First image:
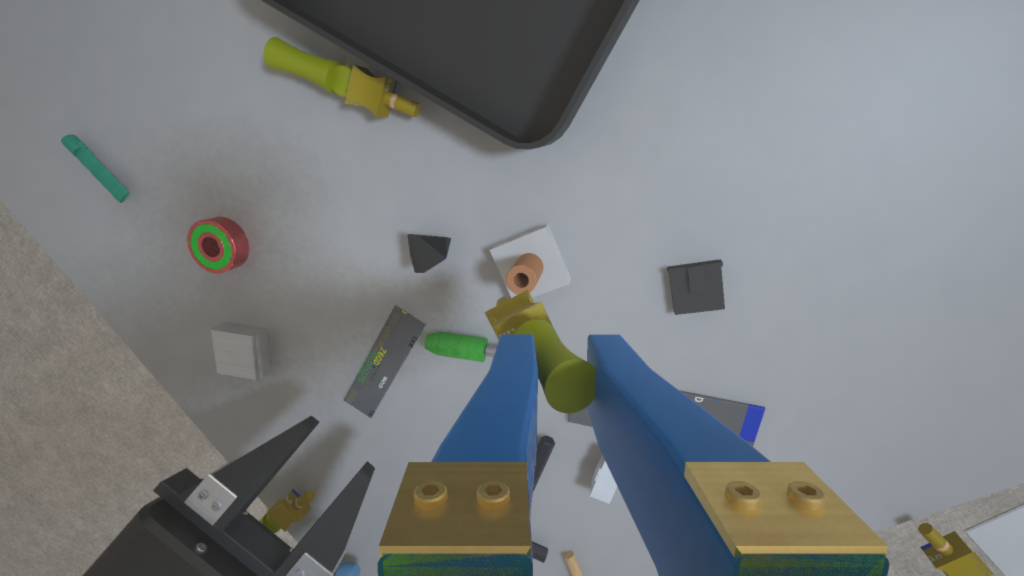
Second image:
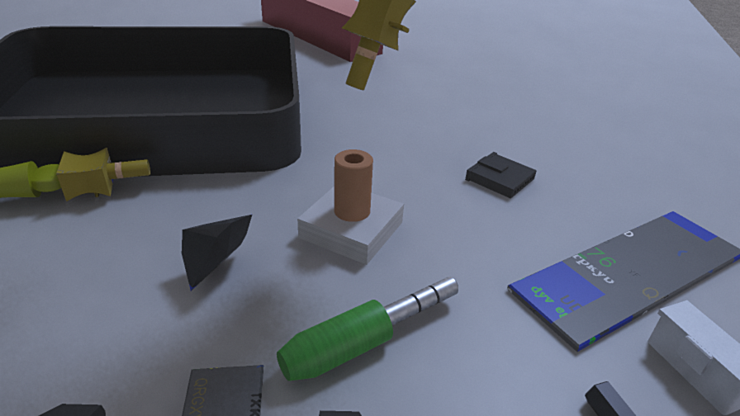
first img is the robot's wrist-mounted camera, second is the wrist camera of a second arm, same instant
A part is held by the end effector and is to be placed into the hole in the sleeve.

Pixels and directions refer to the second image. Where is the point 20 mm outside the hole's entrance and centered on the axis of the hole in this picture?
(355, 107)

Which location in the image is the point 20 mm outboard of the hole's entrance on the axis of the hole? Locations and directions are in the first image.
(512, 294)

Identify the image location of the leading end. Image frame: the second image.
(354, 87)

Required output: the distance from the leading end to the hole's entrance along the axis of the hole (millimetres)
28.0

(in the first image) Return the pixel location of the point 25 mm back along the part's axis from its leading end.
(520, 323)

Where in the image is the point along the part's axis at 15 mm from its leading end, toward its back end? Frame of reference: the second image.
(370, 41)

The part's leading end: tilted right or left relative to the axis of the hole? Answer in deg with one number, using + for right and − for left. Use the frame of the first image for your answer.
-25

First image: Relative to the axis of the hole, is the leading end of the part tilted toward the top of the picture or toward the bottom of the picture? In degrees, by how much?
3° down

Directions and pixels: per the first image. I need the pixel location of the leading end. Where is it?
(504, 304)

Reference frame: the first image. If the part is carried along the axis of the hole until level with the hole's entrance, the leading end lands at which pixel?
(517, 283)

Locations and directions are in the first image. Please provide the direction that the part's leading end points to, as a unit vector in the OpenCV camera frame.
[-0.24, -0.24, 0.94]

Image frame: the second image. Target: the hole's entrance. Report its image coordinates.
(353, 158)

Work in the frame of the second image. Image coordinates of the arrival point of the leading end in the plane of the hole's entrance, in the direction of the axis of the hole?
(352, 161)

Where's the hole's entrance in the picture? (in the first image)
(520, 280)

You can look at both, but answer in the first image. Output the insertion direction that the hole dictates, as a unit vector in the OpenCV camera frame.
[0.19, -0.30, 0.93]
